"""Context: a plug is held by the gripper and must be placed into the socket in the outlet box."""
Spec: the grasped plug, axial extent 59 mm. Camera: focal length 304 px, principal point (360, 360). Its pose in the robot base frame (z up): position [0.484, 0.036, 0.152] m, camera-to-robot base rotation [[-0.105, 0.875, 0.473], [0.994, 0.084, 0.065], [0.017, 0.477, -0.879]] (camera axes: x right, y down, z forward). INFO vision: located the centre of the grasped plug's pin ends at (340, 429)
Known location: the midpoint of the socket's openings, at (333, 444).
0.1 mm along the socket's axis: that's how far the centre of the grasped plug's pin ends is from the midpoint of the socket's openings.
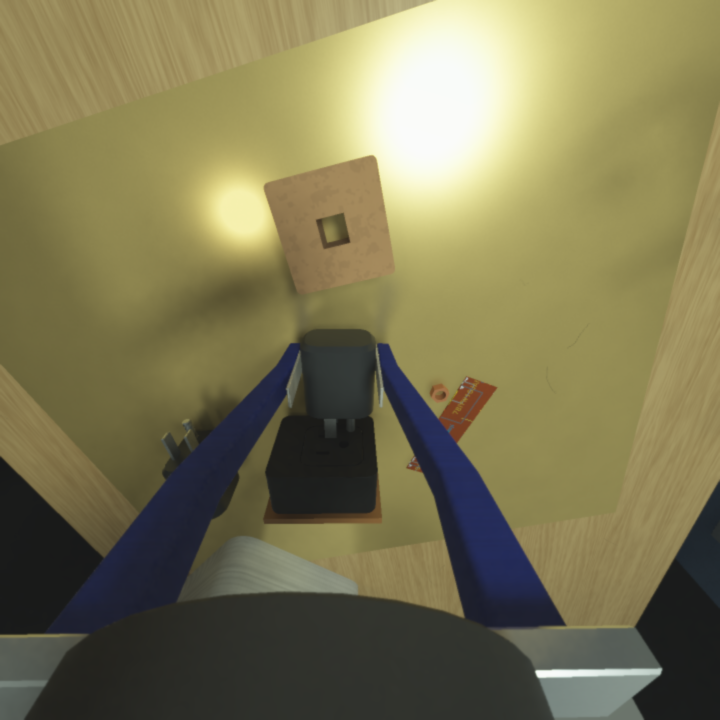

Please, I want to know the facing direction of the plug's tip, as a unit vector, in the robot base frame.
[1.00, 0.09, 0.00]
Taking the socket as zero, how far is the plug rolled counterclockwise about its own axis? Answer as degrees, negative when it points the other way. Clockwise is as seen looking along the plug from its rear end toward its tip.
0.0
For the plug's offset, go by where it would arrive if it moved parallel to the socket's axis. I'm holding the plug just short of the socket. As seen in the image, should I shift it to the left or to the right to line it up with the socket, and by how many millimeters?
To the left, 4.4 mm
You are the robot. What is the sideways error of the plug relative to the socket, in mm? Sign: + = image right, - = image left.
+4.4 mm
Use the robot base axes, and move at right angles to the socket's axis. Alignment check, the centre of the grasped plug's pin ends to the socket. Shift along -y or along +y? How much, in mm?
-y, 3.6 mm
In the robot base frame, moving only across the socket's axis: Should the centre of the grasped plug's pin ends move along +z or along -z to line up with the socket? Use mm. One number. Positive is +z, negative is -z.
11.5
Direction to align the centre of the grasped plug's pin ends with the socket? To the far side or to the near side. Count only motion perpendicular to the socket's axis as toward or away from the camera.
near side
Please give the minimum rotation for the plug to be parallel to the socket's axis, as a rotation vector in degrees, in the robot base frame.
[0, 0, 0]
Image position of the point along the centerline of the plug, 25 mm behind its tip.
(339, 394)
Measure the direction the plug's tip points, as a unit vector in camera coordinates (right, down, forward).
[-0.01, 0.88, 0.48]
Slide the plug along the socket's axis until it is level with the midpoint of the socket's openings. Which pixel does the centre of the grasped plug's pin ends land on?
(340, 430)
